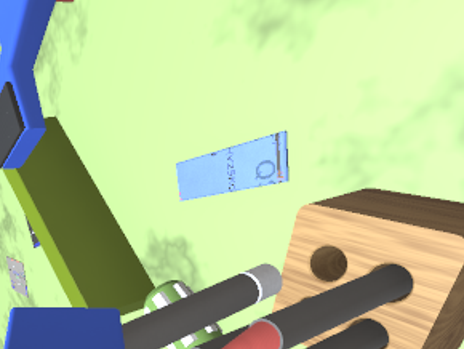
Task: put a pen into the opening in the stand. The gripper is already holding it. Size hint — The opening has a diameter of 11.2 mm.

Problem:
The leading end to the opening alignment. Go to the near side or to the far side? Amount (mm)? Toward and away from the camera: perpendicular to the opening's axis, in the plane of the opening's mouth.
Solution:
2 mm to the far side

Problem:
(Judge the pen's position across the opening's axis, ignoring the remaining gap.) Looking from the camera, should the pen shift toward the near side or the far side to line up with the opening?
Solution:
Far side

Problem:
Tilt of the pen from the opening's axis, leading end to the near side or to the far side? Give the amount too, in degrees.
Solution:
3 degrees to the near side

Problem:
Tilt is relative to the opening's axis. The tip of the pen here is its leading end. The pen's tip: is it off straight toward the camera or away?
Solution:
Toward, by 3°.

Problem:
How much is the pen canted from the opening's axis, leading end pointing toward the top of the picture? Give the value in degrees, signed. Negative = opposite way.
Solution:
3

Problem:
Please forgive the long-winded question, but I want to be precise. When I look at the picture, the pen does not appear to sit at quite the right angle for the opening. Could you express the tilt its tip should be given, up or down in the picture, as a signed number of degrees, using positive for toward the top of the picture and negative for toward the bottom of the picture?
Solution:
-3°

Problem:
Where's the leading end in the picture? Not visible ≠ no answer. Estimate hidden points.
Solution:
(270, 278)

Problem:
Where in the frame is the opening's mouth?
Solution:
(326, 264)

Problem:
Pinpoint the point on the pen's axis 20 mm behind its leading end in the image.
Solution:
(216, 302)

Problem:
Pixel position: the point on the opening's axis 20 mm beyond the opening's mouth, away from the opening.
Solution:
(283, 280)

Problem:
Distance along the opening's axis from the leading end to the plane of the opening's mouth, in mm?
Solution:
28 mm

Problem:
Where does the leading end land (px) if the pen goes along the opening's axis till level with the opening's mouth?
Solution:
(331, 256)
